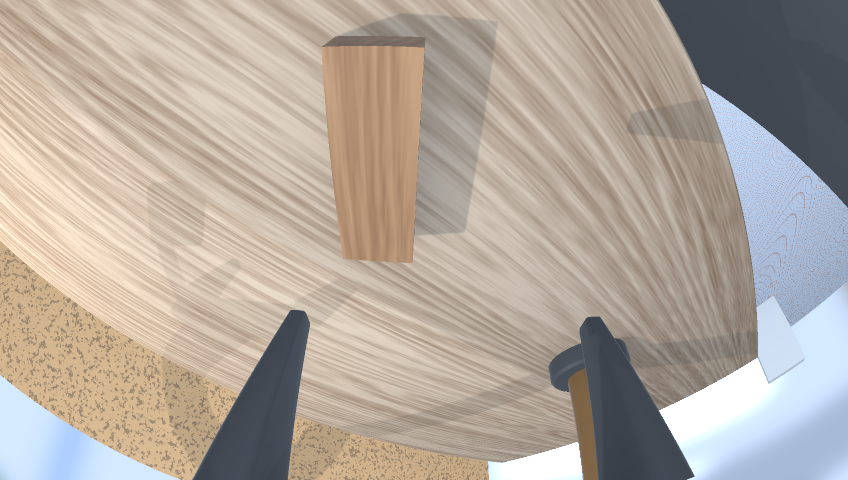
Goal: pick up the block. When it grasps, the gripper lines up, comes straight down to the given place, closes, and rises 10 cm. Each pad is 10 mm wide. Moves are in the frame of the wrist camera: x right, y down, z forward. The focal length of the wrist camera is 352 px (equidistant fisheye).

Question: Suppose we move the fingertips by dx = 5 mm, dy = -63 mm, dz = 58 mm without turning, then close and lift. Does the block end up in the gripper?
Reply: No

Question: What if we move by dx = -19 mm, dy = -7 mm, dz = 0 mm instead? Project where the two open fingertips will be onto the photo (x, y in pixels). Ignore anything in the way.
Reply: [255, 295] and [532, 307]

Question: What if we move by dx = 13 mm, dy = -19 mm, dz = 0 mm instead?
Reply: [345, 259] and [617, 266]

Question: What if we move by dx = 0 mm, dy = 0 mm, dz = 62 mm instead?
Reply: [347, 291] and [530, 296]
